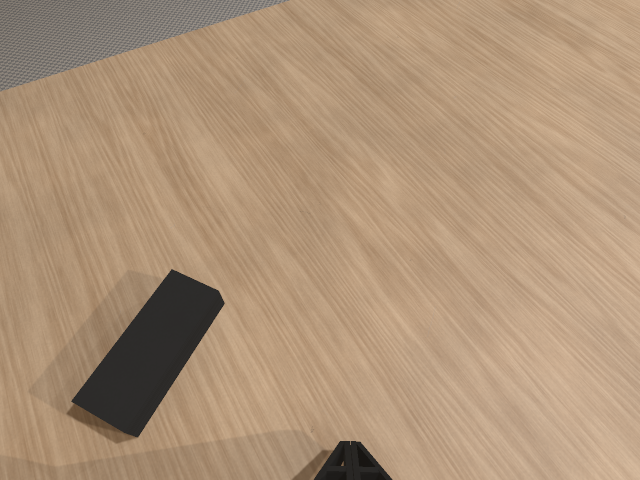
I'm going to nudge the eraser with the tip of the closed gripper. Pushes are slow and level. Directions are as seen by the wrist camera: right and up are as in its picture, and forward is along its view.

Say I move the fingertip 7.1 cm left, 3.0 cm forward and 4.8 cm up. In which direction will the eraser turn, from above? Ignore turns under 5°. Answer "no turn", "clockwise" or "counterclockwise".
counterclockwise
